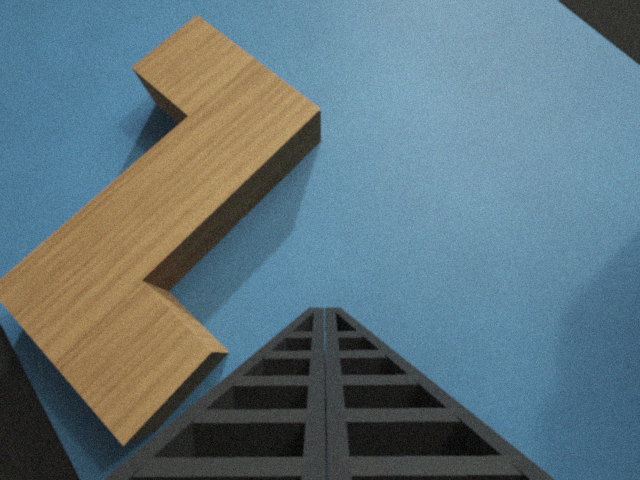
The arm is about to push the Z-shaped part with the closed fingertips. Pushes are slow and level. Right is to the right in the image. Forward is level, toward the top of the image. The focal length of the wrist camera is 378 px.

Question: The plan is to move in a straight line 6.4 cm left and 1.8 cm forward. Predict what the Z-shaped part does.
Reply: It slides, and turns clockwise by about 35° (seen from above).

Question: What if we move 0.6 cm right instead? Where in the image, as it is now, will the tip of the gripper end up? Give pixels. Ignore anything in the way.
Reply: (348, 337)
